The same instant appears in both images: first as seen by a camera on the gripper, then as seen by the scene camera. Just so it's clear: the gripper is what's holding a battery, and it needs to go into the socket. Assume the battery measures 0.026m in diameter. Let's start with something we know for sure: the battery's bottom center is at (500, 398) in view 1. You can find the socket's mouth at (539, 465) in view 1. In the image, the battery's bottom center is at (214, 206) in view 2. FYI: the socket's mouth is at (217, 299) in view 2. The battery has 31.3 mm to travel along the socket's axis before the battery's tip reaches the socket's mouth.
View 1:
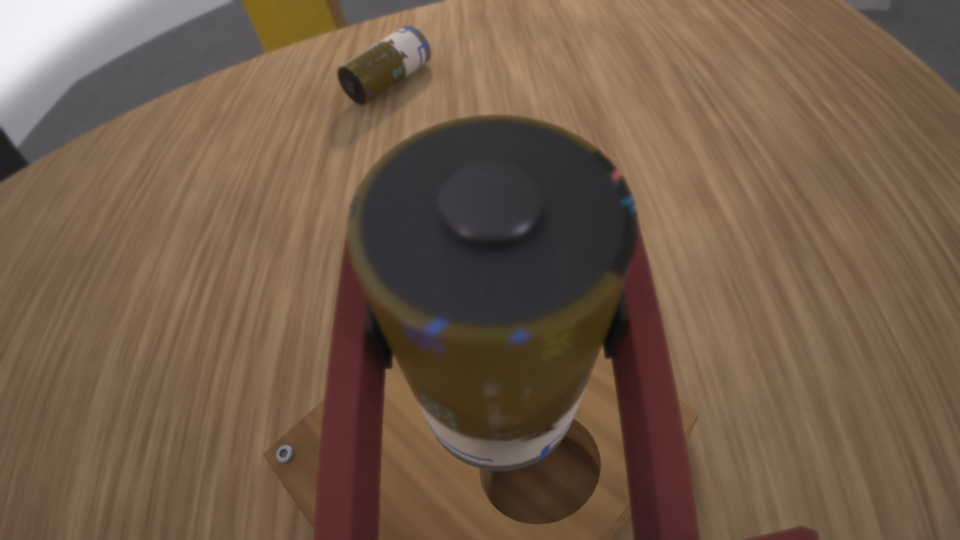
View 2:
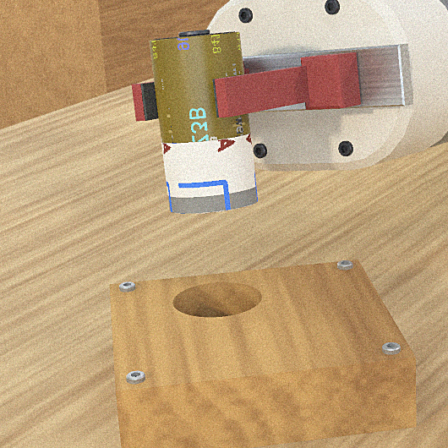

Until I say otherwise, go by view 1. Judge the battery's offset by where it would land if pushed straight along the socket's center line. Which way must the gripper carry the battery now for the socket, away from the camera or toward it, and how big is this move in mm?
Toward the camera, 3.7 mm.

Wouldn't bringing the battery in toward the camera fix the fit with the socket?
Yes

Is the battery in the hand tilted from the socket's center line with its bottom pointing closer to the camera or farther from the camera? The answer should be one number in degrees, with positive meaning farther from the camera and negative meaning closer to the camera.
9

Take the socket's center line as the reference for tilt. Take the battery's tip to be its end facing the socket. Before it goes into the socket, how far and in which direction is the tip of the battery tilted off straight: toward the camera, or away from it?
9° away from the camera

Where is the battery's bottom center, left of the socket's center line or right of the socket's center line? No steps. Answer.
left

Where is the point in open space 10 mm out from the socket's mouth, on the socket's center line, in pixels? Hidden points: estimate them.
(534, 451)

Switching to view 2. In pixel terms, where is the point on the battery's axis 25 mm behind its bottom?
(204, 122)

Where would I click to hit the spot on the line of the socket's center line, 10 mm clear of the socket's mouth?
(215, 268)

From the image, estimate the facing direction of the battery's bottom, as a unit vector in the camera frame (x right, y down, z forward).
[0.09, 0.98, 0.17]

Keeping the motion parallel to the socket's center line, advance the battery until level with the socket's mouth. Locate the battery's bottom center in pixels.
(220, 304)

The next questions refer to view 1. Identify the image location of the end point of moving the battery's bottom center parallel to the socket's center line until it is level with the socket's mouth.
(523, 455)

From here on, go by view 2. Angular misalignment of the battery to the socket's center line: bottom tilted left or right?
right

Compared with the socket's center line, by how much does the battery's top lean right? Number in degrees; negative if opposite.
-3
